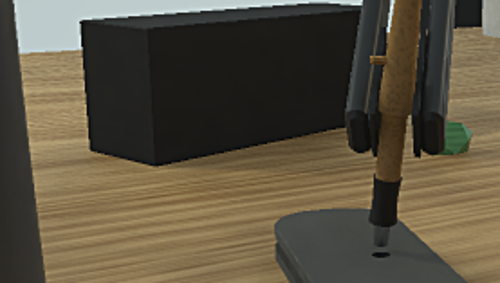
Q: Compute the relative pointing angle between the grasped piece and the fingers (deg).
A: 60°

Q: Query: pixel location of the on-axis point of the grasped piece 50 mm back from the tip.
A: (401, 55)

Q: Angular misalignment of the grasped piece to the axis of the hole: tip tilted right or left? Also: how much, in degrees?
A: Left, 6°

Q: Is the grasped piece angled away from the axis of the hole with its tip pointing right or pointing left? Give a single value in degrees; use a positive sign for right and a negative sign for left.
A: -6

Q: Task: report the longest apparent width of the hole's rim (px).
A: 19 px

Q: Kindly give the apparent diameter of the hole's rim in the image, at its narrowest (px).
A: 6 px

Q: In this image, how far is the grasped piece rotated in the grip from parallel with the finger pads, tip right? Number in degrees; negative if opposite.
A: -7

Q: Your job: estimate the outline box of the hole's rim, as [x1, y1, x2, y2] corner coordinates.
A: [371, 251, 390, 257]

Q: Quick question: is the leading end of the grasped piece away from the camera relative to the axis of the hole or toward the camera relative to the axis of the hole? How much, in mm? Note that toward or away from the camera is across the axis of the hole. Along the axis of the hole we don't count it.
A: Away, 3 mm

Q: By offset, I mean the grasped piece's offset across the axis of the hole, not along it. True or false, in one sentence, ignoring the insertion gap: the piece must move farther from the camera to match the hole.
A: False, it must not move farther from the camera.

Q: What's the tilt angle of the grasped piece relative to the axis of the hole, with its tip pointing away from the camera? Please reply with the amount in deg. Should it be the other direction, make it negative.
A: 8

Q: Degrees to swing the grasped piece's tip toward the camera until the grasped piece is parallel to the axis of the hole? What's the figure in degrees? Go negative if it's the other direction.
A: 8

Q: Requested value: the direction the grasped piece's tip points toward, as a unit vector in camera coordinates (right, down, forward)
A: [-0.12, 0.91, 0.40]

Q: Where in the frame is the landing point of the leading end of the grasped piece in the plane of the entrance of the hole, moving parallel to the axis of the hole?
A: (379, 251)

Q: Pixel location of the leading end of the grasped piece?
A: (380, 243)

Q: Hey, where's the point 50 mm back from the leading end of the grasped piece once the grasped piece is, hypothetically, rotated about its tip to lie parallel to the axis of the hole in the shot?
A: (380, 48)

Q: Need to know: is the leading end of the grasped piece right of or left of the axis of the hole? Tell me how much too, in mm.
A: 0 mm

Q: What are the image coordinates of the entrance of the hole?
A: (381, 254)
